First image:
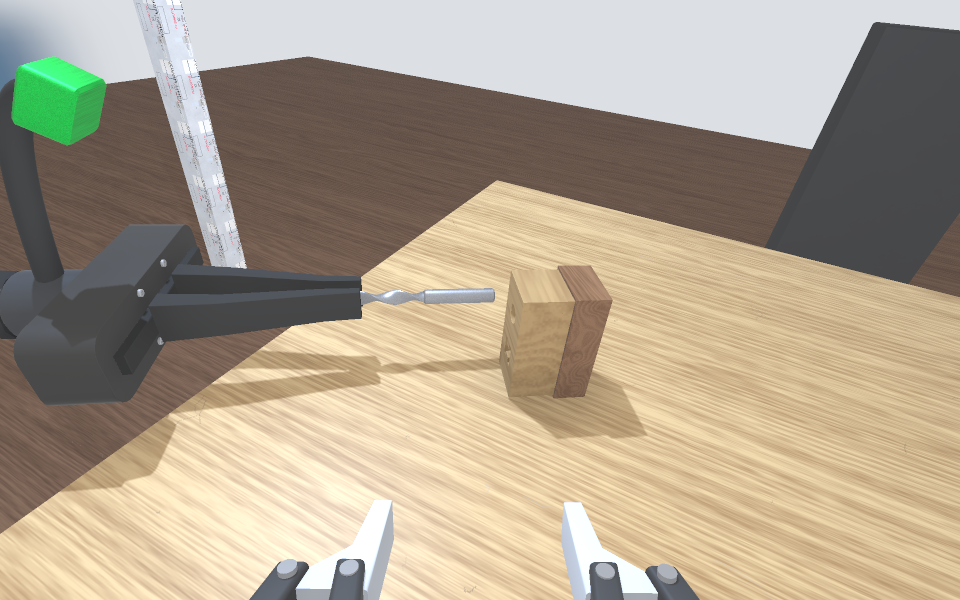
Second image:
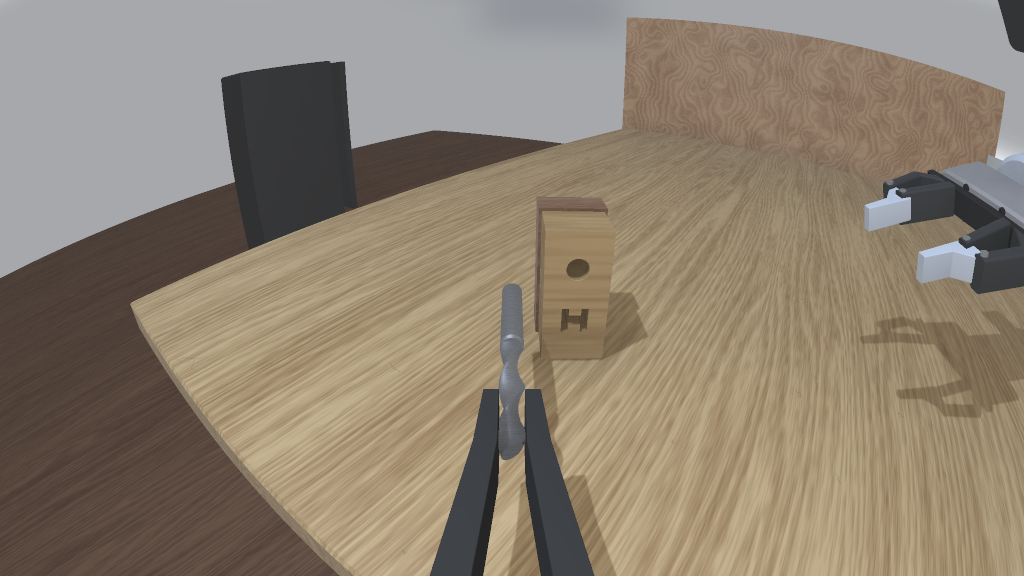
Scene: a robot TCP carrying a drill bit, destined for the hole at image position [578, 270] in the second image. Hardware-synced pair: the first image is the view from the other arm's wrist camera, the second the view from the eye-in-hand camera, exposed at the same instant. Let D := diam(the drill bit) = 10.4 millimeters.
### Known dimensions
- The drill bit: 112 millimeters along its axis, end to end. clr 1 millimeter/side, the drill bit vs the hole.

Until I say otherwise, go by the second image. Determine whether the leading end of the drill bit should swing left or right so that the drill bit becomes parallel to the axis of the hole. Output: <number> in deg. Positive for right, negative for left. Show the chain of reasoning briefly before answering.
Leading end at [512, 291]
50 mm back along its center line: [512, 345]
If it were straight, that would be at [512, 345]
The difference has a component of 0.0 px left
At about 2.29 px/mm, that's 0.0 / 2.29 = 0.0 mm
Its tail end leans asin(0.0 / 50) = 0° that way
Answer: 0
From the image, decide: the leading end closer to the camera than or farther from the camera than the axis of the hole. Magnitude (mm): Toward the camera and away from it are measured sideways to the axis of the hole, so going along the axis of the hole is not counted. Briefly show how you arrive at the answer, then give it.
The second image: leading end at [512, 291], hole at [578, 270]
The first image: leading end at [493, 295], hole at [512, 313]
Let g be the gap along the axis, d the offset away from the second image's camera, and s the offset to the right in the second image
s ≈ -36.4 mm
In the second image it looks 0.8 mm out along the axis: 0.45 g + 0.88 d + 0.15 s = 0.8
In the first image it looks 13.2 mm out along the axis: 0.97 g + 0.11 d - 0.2 s = 13.2
Solving: g = 5.6 mm, d = 4.2 mm
Answer: farther, 4.2 mm
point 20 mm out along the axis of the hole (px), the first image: [482, 314]
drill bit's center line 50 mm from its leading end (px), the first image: [424, 296]
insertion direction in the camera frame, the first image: [0.99, -0.02, 0.16]
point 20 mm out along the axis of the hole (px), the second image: [583, 287]
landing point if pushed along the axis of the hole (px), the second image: [512, 286]
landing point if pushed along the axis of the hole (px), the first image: [501, 295]
